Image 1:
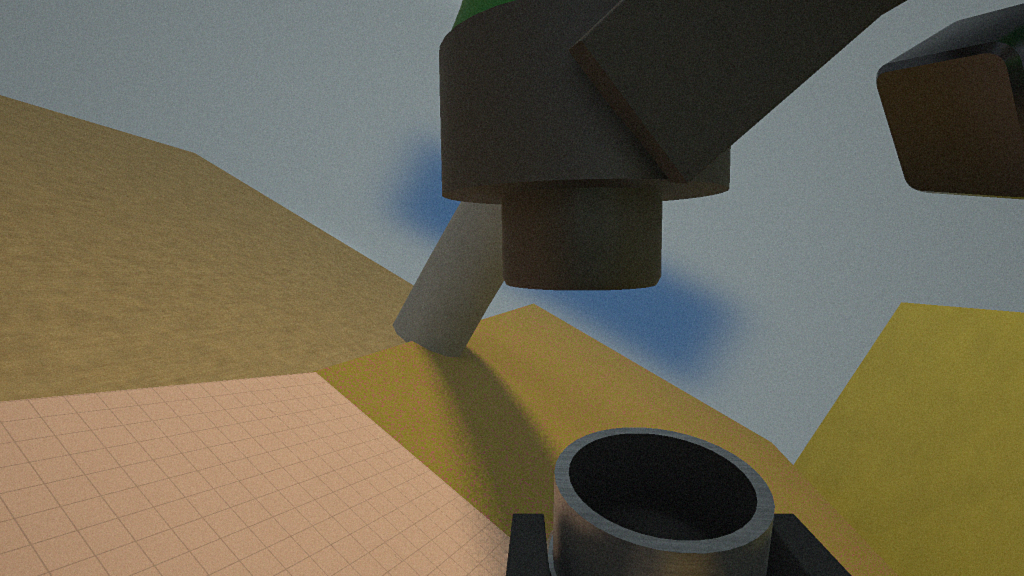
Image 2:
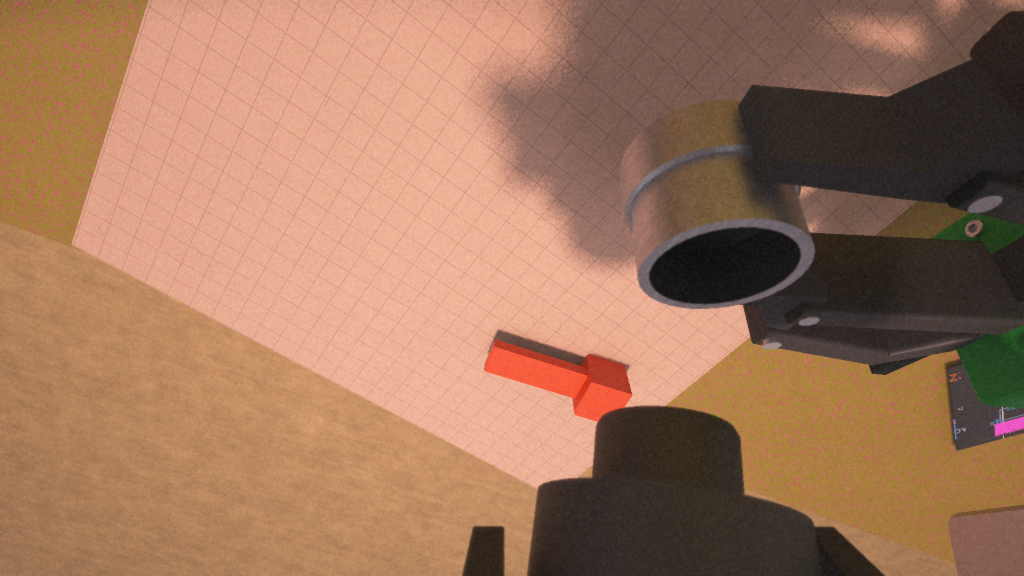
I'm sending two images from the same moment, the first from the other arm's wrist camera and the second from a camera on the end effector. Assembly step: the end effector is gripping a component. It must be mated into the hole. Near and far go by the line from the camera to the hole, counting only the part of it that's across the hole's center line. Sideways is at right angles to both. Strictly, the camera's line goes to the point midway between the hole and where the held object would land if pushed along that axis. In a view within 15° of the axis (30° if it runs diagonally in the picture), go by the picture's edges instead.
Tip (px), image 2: (665, 428)
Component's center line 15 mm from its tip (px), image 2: (665, 516)
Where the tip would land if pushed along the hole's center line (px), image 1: (575, 443)
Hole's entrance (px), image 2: (721, 270)
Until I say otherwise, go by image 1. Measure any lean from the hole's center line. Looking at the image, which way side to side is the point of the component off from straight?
Right
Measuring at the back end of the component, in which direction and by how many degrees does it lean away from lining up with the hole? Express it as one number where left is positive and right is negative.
+2.2°
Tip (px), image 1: (580, 283)
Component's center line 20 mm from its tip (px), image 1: (580, 156)
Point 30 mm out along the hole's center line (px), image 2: (754, 424)
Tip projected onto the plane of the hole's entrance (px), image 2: (649, 293)
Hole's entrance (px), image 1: (658, 477)
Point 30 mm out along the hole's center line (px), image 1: (672, 286)
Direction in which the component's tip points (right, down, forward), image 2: [0.16, -0.85, 0.51]
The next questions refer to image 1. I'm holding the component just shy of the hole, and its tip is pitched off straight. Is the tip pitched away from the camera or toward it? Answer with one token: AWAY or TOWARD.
TOWARD
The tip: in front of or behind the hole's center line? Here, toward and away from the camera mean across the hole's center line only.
Behind
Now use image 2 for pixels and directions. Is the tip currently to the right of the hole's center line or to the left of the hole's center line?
Left
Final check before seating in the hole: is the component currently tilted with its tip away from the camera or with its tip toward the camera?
It is tilted with its tip 3.0° away from the camera.
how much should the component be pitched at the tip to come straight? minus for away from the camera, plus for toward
+3.0°
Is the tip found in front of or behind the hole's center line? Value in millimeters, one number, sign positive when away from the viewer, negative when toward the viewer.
5.1
